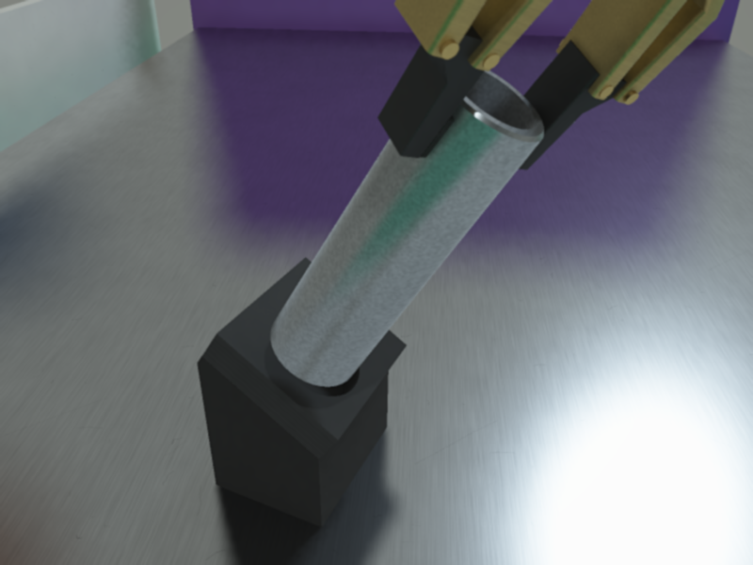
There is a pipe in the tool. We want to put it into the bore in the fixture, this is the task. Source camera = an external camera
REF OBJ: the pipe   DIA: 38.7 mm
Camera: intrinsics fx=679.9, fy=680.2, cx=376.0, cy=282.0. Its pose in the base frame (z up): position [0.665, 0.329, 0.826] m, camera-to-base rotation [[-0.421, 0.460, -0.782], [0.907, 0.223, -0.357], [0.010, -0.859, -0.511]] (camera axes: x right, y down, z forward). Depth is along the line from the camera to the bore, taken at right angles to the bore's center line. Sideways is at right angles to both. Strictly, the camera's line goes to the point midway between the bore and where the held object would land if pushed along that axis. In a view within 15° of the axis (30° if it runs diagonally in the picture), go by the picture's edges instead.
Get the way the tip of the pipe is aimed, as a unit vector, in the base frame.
[0.03, -0.50, -0.87]
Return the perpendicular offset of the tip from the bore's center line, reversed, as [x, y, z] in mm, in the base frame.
[-18.8, 4.3, -2.8]
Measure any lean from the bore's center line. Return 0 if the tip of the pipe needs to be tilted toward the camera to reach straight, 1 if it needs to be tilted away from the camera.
1
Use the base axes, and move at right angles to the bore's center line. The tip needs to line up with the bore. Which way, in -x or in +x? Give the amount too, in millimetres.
18.8 mm -x
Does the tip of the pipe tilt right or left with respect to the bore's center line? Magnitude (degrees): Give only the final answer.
3° right
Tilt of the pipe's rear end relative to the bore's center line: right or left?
left
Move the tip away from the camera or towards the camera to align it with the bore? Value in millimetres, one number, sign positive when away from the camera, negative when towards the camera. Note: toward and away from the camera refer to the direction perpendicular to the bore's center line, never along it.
18.6
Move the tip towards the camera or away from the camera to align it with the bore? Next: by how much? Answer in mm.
18.6 mm away
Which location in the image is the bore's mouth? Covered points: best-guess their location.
(321, 358)
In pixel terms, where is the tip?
(314, 346)
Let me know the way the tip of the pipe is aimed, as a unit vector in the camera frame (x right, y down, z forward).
[-0.48, 0.65, 0.60]
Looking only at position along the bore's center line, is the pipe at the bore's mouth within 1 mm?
no
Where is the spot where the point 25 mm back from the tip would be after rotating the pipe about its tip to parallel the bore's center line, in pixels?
(343, 311)
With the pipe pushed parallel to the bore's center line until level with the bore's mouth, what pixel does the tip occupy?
(291, 374)
